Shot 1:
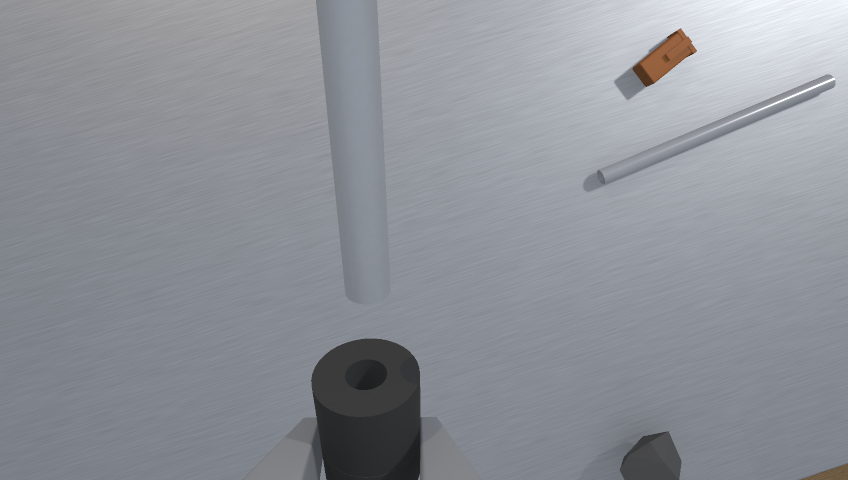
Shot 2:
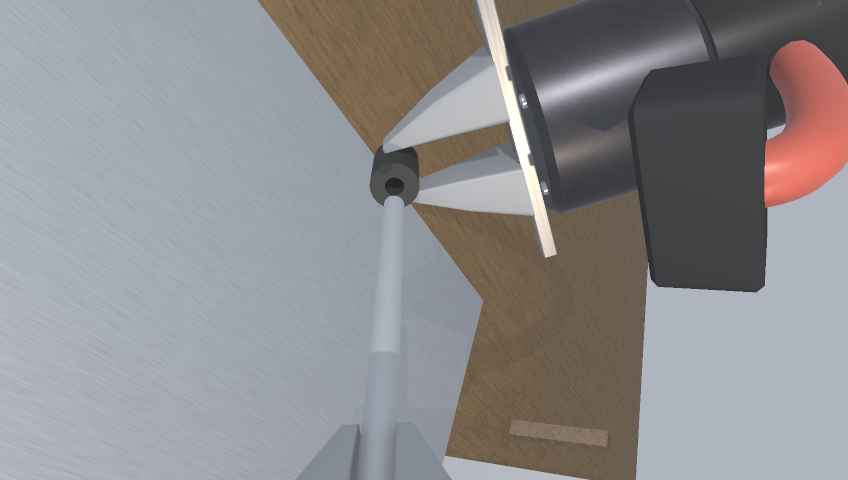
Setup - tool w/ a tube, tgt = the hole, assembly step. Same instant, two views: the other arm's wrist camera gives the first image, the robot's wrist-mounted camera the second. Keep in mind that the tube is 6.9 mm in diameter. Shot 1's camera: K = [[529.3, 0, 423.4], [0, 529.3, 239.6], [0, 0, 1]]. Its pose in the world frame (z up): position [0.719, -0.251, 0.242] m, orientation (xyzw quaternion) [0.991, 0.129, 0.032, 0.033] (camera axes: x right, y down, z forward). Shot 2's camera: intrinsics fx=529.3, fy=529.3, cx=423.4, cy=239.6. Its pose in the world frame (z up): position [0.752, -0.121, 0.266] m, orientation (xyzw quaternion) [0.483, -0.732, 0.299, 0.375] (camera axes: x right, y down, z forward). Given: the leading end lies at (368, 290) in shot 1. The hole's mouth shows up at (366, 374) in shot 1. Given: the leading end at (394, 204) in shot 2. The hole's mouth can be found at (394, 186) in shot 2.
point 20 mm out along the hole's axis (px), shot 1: (357, 277)
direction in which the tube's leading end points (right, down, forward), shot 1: [0.01, 0.86, 0.50]
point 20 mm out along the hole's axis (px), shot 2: (392, 211)
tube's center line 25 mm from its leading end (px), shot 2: (391, 242)
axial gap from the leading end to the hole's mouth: 18 mm
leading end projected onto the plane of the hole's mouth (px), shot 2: (395, 182)
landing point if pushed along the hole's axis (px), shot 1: (374, 378)
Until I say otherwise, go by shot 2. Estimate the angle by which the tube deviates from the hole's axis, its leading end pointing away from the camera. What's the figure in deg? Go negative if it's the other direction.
0
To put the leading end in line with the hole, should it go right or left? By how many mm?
0 mm
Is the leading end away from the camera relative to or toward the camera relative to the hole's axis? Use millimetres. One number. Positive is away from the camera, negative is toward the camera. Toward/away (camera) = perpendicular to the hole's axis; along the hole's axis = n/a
-2
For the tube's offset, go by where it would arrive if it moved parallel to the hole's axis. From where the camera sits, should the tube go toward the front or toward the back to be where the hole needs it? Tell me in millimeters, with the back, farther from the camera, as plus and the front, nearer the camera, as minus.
+2 mm
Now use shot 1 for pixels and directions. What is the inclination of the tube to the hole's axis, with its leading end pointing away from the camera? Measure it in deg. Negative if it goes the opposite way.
0
